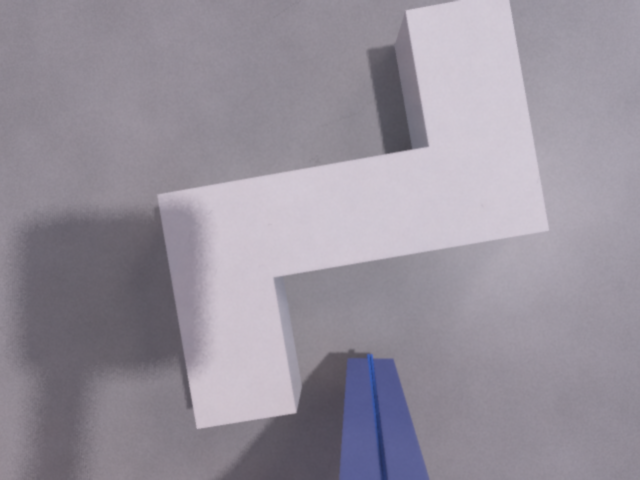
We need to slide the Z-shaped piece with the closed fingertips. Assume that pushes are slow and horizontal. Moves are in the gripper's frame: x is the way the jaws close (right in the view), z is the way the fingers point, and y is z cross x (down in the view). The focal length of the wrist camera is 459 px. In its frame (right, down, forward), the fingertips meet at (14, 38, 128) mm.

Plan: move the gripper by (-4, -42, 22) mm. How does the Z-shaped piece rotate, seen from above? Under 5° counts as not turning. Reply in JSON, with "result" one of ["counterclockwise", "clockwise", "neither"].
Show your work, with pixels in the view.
The push goes from (368, 375) to (353, 207).
In the view, it goes mostly up.
The center of mass is at (349, 214).
The push's line passes through the center of mass.
Pushing up, through the center of mass, slides it with almost no turn.
Answer: {"result": "neither"}

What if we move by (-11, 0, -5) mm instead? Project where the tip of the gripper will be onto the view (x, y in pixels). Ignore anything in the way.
(328, 387)

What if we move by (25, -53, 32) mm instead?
(455, 155)
